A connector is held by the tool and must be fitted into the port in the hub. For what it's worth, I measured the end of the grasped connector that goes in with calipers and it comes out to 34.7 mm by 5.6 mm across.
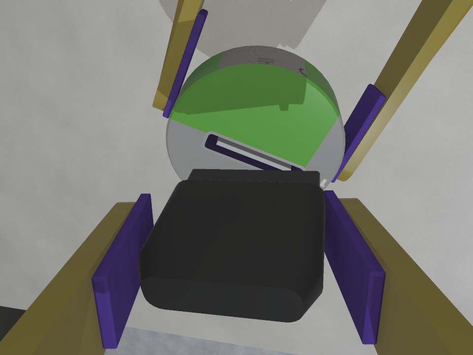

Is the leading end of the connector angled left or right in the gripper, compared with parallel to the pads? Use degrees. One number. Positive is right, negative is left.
12

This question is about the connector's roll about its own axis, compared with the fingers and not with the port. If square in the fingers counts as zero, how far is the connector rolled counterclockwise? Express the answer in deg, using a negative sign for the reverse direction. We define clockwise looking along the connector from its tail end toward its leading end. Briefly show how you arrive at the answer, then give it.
Across its leading end, its midline runs from (193, 176) to (320, 179)
Square in the fingers, that would run from (192, 171) to (319, 184)
So it's rolled about 6° counterclockwise
So: 6

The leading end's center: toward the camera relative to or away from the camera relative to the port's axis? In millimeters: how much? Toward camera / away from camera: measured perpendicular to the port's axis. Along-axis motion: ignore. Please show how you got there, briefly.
Leading end at (254, 178), port at (254, 158)
Gap along the axis ≈ 27.7 mm
Pushed straight in, it lands at (258, 125)
Its miss has a component of 33.1 px toward the camera
Scale that way ≈ 2.52 px/mm
Offset = 33.1 / 2.52 = 13.1 mm
So: toward, 13.1 mm

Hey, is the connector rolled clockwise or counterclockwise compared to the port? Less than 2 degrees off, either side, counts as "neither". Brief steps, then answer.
Across its leading end, its midline runs from (193, 176) to (320, 179)
Matched to the port, that would run from (195, 150) to (311, 204)
So it's rolled about 29° counterclockwise
So: counterclockwise

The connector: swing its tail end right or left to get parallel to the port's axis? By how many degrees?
right, 7 degrees

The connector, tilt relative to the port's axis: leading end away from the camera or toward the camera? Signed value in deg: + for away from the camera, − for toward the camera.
2
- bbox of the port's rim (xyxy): [203, 132, 303, 182]
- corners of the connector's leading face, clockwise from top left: (191, 168), (320, 170), (320, 188), (195, 184)
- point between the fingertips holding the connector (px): (237, 218)
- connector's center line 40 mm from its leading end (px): (219, 298)
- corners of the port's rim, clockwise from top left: (209, 132), (303, 169), (295, 182), (203, 146)
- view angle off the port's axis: 35 degrees
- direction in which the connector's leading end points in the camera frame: [0.20, -0.57, 0.80]
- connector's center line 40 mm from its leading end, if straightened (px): (244, 307)
